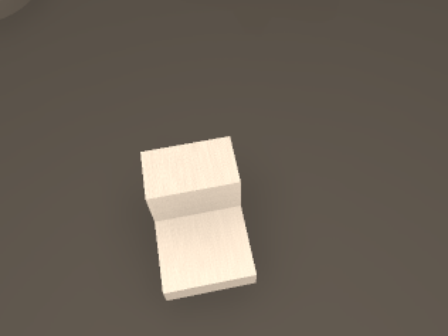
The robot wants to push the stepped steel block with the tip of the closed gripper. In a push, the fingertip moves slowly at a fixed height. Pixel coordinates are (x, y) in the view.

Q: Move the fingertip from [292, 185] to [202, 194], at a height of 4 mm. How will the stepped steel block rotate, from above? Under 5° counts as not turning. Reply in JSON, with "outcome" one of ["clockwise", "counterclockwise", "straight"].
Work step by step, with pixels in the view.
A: In the view, it goes mostly left.
The center of mass is at [196, 206]. Projected to the push's height, it's at [198, 215].
The push's line passes above the center of mass.
Pushing left, above the center of mass, turns it counterclockwise.
Answer: {"outcome": "counterclockwise"}
